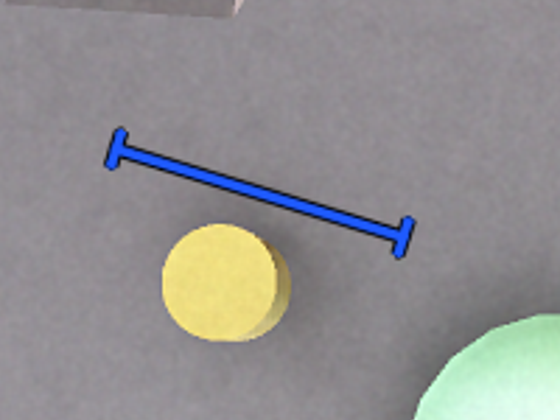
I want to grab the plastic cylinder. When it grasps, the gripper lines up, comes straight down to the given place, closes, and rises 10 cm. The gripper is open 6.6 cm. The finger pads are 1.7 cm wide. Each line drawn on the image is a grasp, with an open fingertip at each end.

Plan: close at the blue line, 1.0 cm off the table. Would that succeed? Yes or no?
No
